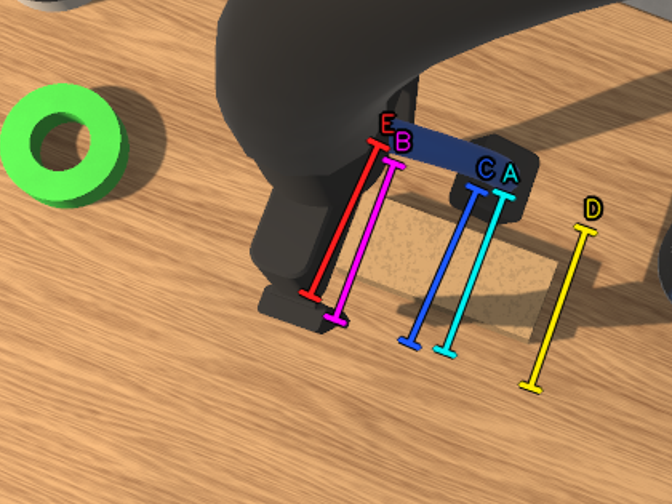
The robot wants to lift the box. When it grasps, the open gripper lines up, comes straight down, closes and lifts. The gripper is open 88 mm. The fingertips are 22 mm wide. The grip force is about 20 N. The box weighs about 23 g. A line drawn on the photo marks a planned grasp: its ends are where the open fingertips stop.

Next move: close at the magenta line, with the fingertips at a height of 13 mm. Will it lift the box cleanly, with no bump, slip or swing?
Yes.
